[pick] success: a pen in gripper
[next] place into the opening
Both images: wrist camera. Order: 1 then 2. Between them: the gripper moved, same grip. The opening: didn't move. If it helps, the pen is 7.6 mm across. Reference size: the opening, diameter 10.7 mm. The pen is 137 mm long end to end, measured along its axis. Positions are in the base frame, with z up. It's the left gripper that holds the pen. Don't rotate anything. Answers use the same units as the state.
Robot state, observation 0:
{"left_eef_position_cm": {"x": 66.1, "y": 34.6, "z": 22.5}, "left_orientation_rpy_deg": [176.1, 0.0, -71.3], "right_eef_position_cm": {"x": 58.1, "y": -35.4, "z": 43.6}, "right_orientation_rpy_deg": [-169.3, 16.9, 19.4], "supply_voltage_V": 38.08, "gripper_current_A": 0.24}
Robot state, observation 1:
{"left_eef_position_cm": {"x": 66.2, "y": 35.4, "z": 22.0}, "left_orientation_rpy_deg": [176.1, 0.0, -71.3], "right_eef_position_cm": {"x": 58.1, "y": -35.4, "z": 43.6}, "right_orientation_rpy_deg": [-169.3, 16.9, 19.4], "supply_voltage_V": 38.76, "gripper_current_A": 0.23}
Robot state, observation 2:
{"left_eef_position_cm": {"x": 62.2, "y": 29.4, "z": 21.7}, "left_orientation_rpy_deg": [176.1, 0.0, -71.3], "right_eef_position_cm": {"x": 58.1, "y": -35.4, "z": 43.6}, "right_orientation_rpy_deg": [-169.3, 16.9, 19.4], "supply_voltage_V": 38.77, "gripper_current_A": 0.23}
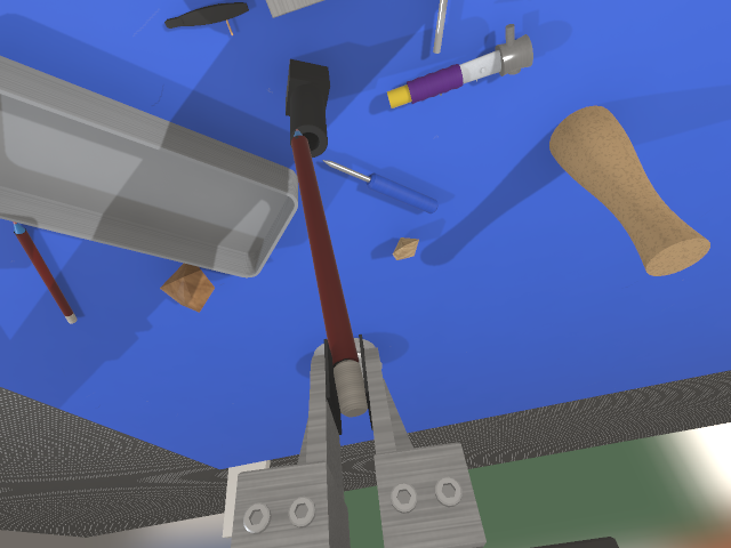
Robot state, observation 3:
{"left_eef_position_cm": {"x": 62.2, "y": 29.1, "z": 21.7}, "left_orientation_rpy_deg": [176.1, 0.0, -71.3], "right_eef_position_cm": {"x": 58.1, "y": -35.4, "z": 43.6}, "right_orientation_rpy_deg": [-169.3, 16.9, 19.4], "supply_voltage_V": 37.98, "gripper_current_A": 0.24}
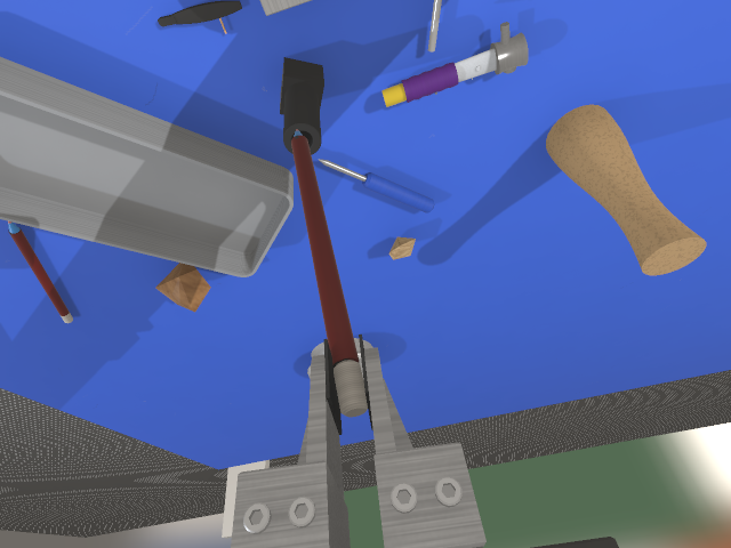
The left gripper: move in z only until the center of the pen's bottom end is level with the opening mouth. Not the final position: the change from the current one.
{"x": 0.0, "y": 0.0, "z": -0.8}

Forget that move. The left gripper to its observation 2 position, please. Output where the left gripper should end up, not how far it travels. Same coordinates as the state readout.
{"x": 62.2, "y": 29.4, "z": 21.7}
